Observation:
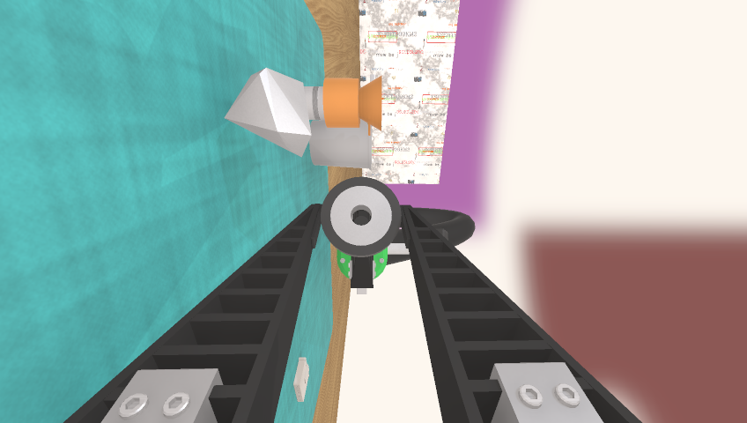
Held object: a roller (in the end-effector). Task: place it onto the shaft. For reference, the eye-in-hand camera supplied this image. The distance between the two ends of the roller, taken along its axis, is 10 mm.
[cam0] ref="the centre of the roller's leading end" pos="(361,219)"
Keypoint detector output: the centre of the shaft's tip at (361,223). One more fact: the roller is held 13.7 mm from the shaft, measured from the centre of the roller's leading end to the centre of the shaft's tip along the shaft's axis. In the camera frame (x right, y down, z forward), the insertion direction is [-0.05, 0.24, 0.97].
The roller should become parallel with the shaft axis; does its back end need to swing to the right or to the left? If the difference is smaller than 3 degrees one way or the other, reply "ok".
ok

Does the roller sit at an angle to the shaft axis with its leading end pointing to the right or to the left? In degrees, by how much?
0 degrees
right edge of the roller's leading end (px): (399,219)
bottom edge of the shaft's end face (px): (361,230)
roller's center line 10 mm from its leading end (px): (361,215)
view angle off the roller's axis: 12 degrees
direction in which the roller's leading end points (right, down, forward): [-0.05, 0.23, 0.97]
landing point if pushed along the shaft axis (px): (361,224)
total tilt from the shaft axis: 0 degrees
